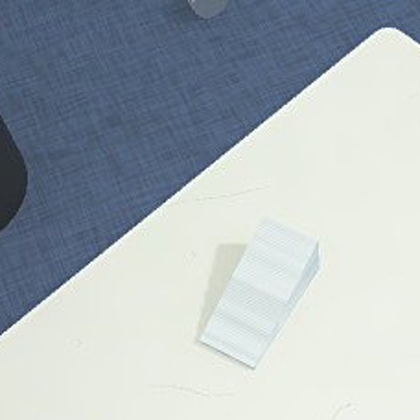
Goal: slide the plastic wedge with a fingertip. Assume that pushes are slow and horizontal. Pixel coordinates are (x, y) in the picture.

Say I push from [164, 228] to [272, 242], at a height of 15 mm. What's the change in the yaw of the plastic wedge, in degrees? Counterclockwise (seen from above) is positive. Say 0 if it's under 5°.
-36
